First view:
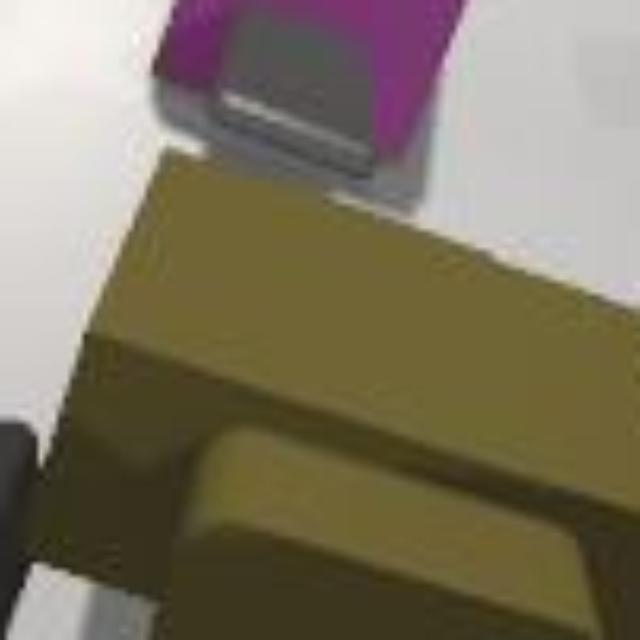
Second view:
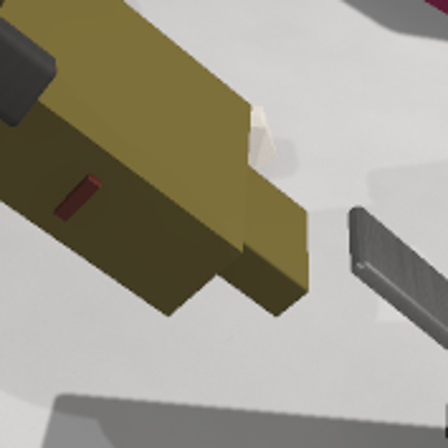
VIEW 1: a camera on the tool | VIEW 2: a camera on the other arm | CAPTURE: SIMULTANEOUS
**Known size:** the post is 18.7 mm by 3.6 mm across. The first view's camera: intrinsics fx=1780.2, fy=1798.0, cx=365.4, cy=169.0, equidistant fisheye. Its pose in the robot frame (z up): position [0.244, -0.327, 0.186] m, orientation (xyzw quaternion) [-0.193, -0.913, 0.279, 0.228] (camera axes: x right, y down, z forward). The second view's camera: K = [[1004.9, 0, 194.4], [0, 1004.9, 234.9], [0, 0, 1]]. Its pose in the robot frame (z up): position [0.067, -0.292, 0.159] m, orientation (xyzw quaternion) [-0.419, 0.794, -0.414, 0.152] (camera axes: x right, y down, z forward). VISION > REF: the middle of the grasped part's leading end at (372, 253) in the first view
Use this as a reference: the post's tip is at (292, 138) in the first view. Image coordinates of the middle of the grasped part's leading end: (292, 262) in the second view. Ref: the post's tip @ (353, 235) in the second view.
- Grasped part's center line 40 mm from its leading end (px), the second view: (106, 121)
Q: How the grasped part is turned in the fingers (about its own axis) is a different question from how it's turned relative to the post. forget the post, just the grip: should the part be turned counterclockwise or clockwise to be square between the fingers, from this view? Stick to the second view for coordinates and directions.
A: counterclockwise
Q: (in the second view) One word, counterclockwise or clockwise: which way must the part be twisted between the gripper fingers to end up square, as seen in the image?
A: counterclockwise
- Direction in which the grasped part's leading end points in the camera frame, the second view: [0.76, 0.56, 0.33]
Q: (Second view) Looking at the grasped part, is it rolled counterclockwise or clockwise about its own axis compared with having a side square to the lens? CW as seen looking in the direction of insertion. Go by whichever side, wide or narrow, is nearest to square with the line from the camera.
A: Clockwise
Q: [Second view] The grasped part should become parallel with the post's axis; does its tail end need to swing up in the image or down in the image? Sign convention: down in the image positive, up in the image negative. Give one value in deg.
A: -1.2
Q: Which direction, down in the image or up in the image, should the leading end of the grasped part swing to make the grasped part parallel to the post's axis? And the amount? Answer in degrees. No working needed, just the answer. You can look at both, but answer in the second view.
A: Down, 1.2°
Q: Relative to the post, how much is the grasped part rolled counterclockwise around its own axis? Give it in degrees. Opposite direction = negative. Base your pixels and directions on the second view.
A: 2.0
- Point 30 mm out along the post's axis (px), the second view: (230, 133)
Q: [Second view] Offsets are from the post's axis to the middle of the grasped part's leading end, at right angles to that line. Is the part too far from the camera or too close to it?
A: Too close to the camera, by 6.8 mm.
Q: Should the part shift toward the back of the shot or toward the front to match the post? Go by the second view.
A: Toward the back
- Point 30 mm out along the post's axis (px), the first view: (285, 215)
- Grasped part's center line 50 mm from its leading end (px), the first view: (375, 466)
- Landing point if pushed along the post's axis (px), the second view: (330, 292)
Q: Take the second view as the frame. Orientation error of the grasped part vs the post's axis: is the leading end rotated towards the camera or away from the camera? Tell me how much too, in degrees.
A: Towards, 1.2°
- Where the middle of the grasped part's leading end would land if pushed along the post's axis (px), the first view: (370, 228)
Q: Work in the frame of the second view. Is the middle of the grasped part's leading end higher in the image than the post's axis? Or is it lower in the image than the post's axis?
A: Lower
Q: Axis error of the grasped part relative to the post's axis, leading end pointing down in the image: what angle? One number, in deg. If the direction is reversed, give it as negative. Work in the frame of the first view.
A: -1.3
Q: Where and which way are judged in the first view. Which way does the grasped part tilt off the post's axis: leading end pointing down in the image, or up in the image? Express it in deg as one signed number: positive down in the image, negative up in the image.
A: -1.3
